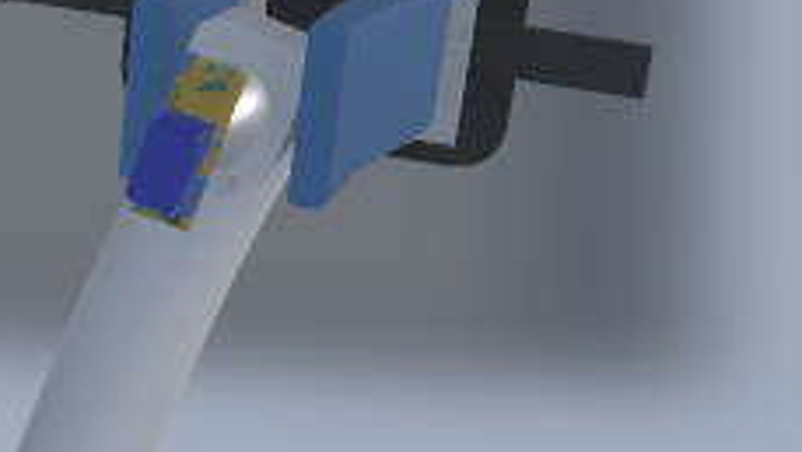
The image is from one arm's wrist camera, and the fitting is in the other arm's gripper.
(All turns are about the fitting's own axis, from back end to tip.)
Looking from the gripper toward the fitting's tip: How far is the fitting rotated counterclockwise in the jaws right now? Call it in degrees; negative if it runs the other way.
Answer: +14

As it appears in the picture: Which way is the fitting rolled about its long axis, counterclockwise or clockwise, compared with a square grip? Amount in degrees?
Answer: Clockwise, 14°

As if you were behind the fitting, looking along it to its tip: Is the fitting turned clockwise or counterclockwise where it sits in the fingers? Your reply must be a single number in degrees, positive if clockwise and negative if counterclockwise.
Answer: -14

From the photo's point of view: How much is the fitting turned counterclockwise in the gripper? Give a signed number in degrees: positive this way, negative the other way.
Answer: -14
